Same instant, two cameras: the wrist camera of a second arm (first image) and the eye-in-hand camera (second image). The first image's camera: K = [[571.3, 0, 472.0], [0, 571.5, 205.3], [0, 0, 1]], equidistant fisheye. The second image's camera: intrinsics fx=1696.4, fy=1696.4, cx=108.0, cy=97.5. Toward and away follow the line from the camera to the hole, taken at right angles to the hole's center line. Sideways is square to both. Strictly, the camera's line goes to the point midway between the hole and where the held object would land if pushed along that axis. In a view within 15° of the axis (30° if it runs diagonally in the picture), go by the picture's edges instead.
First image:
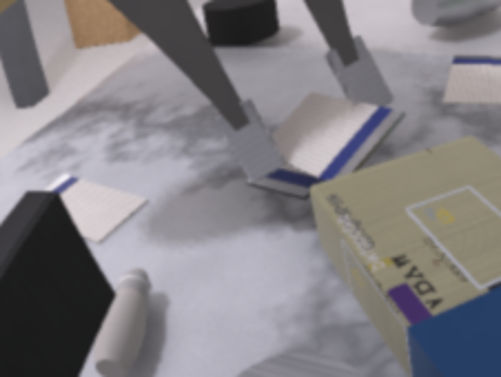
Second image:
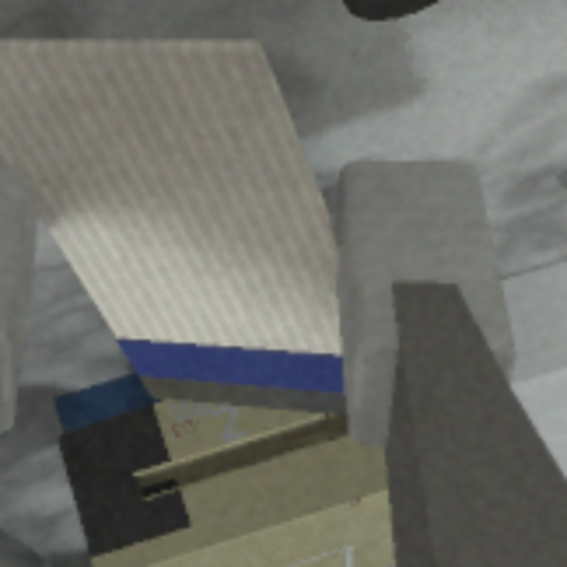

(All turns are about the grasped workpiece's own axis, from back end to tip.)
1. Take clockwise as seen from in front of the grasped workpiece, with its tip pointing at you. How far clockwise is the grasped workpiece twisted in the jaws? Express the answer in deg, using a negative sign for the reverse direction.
-13
